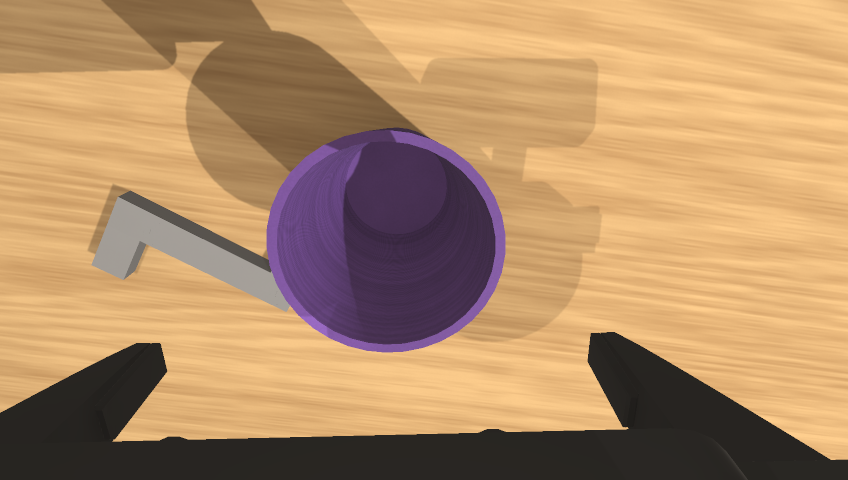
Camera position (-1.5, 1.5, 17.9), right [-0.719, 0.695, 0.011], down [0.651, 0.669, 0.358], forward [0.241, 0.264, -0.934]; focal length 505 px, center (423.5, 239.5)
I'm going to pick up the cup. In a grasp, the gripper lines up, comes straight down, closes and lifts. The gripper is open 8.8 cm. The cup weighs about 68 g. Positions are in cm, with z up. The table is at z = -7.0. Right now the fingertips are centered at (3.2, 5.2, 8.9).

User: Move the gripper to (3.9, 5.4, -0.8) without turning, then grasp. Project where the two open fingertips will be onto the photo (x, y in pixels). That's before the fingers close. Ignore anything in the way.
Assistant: (277, 227) and (501, 222)

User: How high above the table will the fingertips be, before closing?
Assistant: 6.2 cm

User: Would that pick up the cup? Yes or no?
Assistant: Yes

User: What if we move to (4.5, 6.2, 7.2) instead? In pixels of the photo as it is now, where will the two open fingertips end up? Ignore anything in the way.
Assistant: (202, 370) and (553, 362)

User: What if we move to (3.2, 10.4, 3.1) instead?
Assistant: (372, 351) and (627, 345)

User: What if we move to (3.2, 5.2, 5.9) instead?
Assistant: (219, 290) and (551, 282)

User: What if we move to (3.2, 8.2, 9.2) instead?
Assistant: (274, 445) and (674, 435)

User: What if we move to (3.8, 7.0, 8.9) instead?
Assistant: (221, 422) and (620, 413)

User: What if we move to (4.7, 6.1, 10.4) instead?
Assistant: (125, 475) and (582, 465)

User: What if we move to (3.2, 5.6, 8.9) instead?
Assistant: (184, 367) and (600, 357)

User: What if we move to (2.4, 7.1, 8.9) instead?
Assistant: (266, 388) and (677, 378)
